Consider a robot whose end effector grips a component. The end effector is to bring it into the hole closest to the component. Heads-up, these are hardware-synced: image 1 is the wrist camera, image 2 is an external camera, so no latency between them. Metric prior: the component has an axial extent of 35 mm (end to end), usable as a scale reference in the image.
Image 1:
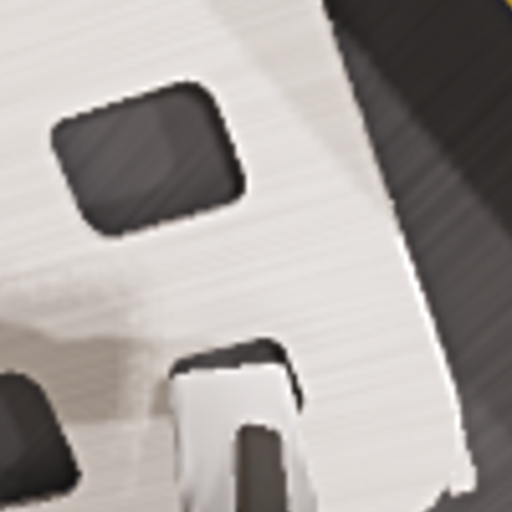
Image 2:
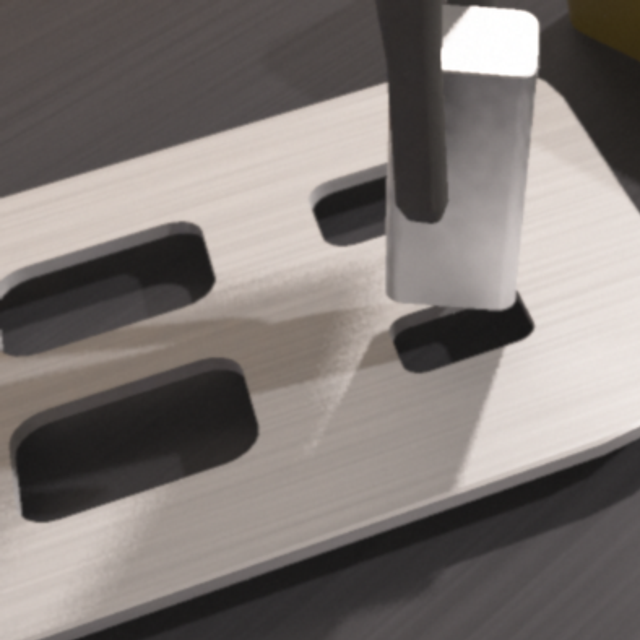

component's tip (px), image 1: (229, 401)
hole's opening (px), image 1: (236, 387)
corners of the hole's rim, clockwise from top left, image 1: (162, 362), (279, 332), (310, 412), (195, 439)
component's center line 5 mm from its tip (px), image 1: (233, 427)
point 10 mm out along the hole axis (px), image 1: (224, 427)
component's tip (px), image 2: (451, 274)
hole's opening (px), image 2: (461, 328)
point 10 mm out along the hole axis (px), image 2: (443, 260)
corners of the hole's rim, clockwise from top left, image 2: (383, 321), (512, 279), (541, 334), (407, 379)
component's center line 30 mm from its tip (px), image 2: (463, 72)
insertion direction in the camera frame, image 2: [0.13, 0.76, 0.64]
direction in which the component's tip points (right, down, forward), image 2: [-0.14, 0.66, 0.74]
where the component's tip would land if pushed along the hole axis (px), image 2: (463, 318)
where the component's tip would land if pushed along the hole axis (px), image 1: (237, 375)
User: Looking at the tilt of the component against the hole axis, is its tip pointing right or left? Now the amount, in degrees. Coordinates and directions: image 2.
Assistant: left, 12.8°
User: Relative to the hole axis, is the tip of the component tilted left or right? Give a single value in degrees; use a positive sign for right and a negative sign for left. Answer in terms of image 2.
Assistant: -12.8
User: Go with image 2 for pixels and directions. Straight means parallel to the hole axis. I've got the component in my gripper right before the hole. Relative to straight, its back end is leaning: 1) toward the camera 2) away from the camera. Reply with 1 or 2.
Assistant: 1
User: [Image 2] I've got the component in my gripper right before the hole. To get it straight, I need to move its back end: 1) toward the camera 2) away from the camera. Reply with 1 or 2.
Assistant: 2
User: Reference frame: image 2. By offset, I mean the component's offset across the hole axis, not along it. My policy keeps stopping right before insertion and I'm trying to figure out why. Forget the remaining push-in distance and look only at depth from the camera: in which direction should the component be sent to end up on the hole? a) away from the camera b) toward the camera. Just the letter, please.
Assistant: b
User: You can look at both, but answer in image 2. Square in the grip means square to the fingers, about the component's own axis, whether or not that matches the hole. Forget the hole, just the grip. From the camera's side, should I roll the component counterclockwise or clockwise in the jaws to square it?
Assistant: clockwise
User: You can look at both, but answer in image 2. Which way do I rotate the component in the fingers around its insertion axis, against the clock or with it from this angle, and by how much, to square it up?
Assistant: With the clock, 16.1°
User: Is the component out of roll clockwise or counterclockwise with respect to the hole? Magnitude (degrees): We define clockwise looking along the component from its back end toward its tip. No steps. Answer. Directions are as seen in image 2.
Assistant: clockwise, 18.0°
